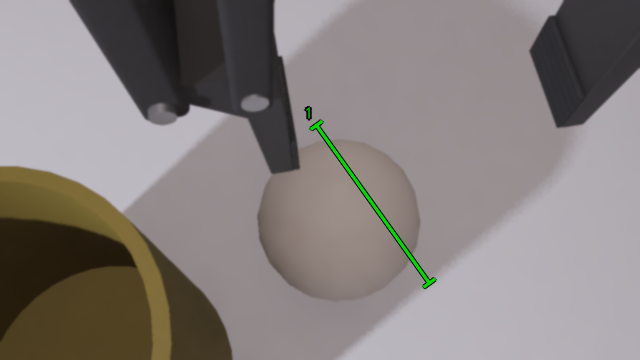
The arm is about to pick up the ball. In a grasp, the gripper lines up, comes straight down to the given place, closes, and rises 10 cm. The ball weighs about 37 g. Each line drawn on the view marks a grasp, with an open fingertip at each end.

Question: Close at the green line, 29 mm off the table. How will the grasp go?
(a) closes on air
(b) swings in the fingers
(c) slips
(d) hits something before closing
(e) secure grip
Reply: e
